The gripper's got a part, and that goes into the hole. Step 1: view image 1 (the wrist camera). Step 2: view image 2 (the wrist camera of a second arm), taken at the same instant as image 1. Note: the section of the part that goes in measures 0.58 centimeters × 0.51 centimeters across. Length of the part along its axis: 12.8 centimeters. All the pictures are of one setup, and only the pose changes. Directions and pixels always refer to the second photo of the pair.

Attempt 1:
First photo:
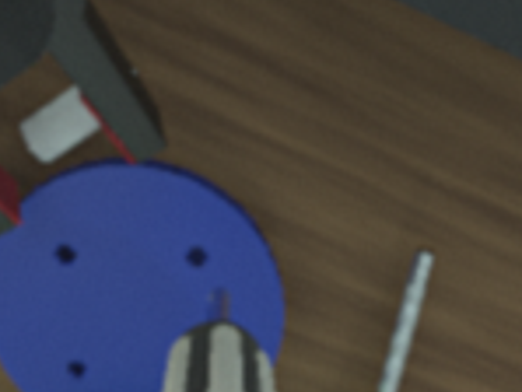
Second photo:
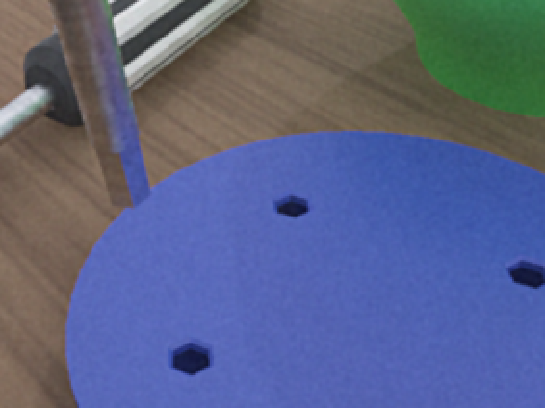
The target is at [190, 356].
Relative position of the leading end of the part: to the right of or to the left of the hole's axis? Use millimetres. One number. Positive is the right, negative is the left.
-5.9
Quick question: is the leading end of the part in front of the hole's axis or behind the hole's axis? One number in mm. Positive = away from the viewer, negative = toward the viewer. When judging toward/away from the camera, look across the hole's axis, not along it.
+4.0
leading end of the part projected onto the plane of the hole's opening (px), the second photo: [147, 338]
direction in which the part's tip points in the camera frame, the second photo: [0.19, 0.64, 0.75]

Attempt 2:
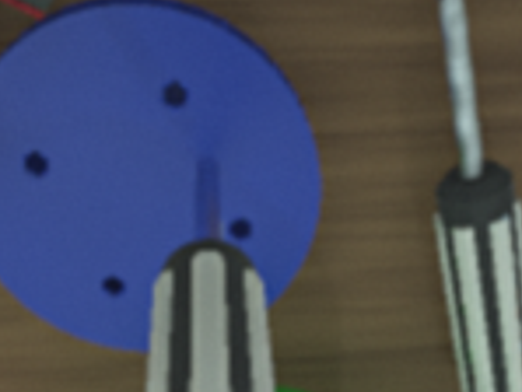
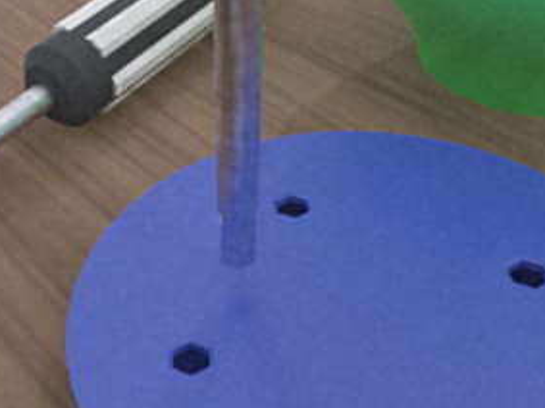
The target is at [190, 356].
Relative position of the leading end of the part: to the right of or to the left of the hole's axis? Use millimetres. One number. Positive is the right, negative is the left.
+7.4
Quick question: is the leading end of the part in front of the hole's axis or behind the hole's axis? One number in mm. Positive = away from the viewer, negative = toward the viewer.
+14.4
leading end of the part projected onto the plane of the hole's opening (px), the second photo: [237, 282]
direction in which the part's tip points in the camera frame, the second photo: [0.09, 0.73, 0.68]

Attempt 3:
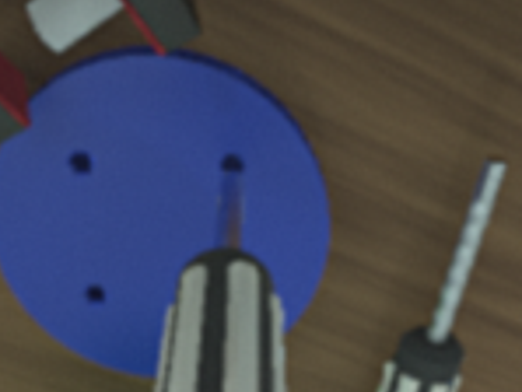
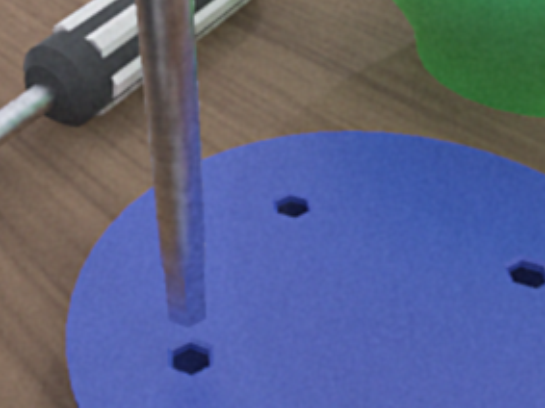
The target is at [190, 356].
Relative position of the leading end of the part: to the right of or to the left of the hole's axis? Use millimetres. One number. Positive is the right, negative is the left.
0.0
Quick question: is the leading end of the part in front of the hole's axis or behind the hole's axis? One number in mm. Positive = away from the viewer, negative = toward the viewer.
0.0
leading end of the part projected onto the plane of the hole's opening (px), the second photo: [190, 356]
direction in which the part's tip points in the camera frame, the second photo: [0.11, 0.73, 0.67]

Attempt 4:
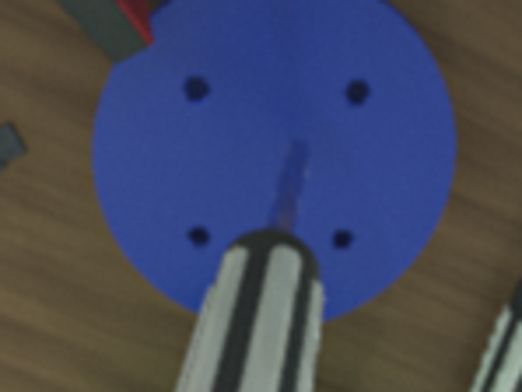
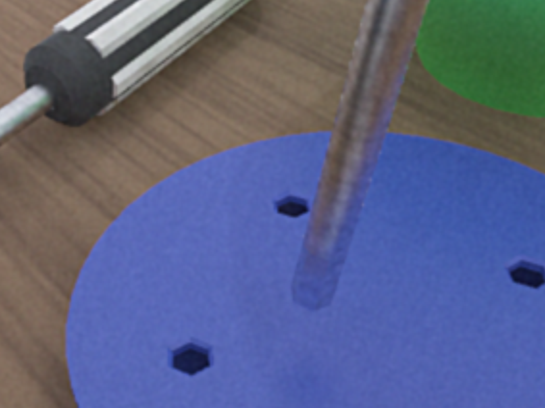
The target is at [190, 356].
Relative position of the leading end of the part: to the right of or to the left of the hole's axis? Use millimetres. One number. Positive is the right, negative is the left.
+16.4
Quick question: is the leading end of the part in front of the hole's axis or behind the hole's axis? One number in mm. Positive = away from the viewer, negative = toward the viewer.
+3.2
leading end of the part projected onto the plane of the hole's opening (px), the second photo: [307, 340]
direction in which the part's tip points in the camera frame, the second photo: [-0.04, 0.73, 0.68]

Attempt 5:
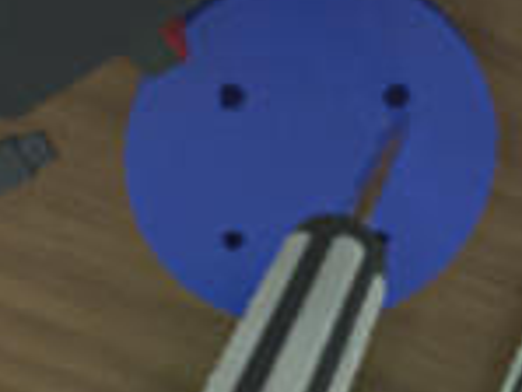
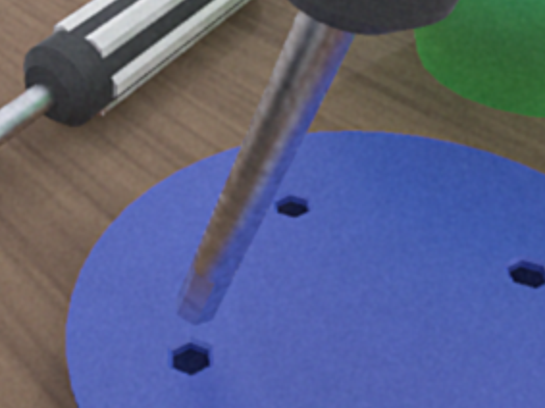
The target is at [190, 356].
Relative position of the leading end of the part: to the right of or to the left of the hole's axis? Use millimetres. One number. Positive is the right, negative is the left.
+0.9
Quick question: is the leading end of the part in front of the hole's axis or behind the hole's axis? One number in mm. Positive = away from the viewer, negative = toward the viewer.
+1.3
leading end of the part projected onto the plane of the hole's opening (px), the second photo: [196, 348]
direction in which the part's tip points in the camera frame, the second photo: [-0.20, 0.64, 0.74]

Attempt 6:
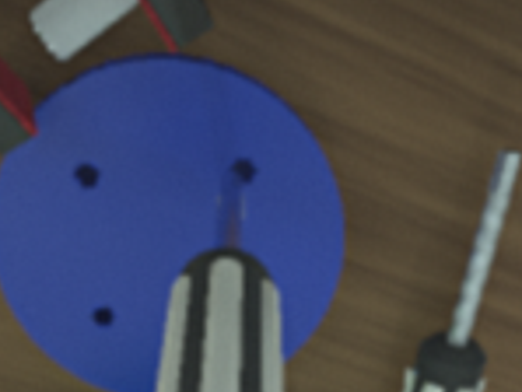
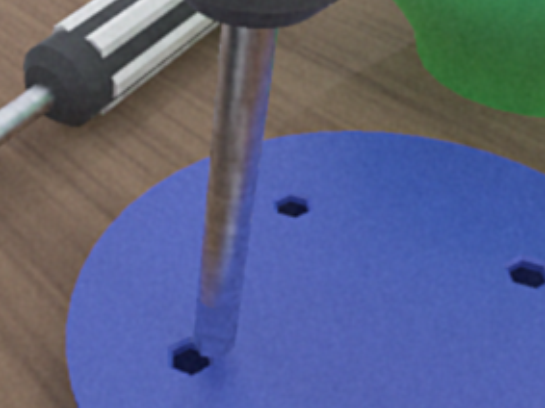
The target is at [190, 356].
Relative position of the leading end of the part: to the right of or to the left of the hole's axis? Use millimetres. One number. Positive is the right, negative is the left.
+3.3
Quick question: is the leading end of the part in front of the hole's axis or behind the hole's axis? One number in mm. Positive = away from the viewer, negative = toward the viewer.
-0.3
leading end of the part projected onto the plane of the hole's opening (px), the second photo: [214, 356]
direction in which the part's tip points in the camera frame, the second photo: [0.00, 0.76, 0.64]
